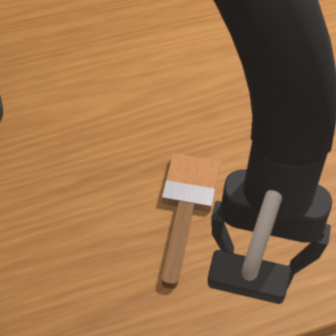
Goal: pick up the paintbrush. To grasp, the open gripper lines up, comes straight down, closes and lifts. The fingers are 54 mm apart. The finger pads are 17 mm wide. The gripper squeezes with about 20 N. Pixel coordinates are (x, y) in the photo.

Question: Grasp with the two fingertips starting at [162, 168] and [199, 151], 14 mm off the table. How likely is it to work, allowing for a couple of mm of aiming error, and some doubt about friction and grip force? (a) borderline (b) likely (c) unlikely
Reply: c
